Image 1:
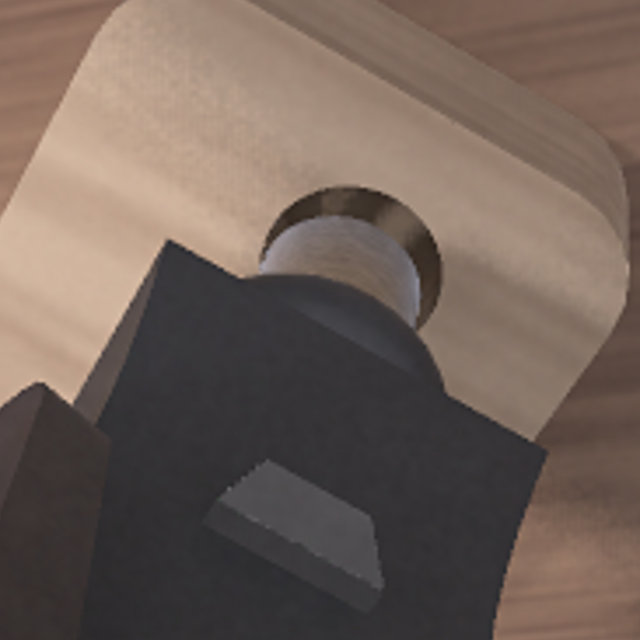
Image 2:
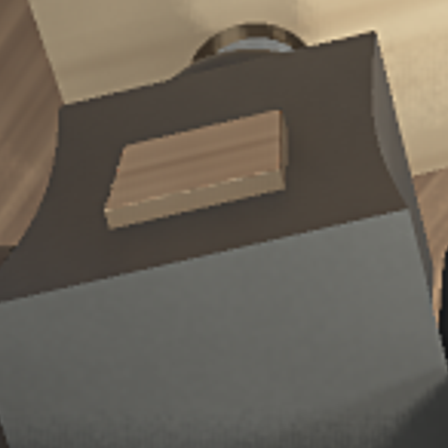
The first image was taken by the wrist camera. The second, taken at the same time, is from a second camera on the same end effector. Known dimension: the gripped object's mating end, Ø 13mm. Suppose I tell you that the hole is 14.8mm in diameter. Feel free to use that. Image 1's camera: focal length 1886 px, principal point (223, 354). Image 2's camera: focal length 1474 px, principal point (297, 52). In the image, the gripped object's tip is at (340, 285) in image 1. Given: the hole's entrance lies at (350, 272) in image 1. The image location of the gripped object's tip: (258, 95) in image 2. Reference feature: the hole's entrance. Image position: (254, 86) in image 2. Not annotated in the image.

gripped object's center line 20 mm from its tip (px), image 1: (293, 419)
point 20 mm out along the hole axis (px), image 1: (316, 374)
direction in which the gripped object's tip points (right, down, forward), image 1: [0.22, -0.50, 0.84]
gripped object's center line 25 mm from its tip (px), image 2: (250, 184)
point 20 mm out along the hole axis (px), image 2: (259, 173)
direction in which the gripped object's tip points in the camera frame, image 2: [0.00, -0.29, 0.96]
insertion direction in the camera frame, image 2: [-0.05, -0.39, 0.92]
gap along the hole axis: 3 mm
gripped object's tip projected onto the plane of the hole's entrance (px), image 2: (257, 83)
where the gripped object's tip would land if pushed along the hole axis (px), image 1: (345, 272)
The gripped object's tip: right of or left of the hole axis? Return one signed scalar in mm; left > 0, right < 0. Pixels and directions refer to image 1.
0
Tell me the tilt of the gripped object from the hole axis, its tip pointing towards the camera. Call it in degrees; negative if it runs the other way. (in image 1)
7
